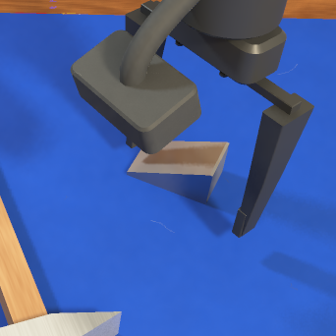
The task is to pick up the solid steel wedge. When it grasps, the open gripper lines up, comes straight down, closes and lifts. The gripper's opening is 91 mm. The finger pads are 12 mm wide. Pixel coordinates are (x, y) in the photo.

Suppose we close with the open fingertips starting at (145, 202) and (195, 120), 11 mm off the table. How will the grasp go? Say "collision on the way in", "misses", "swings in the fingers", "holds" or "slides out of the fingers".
holds
